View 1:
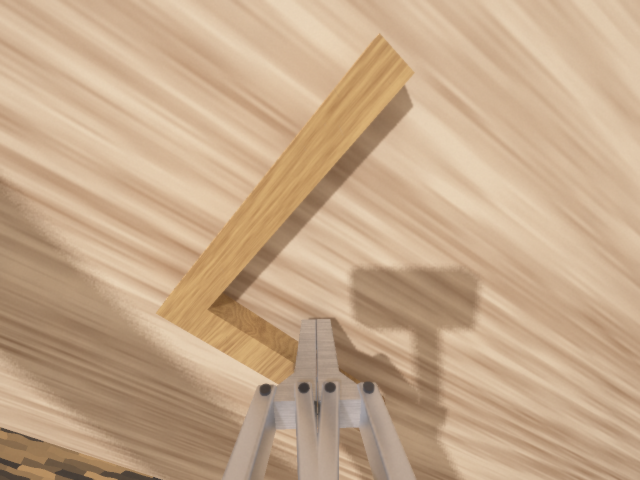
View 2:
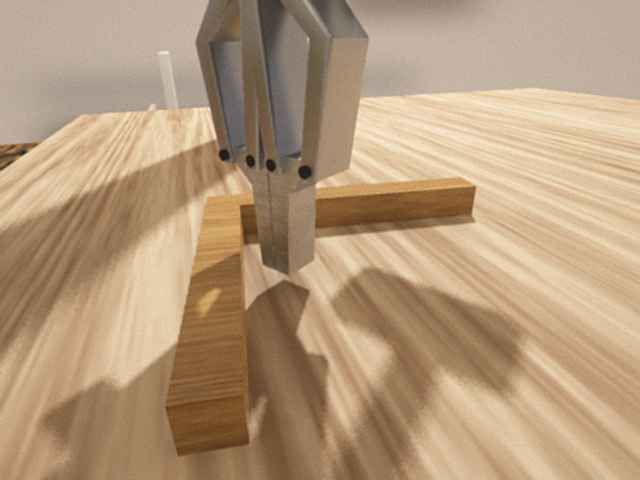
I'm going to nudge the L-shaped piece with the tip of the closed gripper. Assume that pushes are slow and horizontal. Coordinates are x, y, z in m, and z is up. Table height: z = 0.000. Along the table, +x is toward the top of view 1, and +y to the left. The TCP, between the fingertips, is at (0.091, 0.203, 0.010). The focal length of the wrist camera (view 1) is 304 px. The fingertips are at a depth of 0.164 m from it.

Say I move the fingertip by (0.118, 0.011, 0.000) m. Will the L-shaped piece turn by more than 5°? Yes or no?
Yes

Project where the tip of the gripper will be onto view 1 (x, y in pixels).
(284, 85)
